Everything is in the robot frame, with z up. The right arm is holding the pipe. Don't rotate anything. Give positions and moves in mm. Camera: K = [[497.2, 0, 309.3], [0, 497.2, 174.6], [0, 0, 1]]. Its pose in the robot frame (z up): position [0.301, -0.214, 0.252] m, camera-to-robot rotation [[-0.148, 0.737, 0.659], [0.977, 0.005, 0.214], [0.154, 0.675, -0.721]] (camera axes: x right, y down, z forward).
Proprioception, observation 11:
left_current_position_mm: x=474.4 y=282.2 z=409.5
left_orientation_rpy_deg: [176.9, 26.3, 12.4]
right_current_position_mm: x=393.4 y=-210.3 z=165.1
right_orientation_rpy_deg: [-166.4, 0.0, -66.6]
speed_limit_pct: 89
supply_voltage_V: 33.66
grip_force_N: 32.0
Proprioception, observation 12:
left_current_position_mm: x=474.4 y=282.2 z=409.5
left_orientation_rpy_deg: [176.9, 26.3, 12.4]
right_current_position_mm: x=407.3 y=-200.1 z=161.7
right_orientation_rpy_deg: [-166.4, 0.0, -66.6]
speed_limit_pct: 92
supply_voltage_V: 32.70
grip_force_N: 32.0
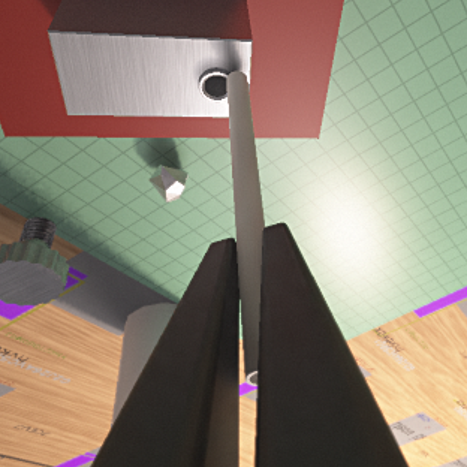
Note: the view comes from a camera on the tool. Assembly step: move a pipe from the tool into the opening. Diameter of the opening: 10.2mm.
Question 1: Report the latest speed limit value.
92%

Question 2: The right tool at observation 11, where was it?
x=393.4 y=-210.3 z=165.1

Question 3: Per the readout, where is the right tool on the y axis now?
-200.1
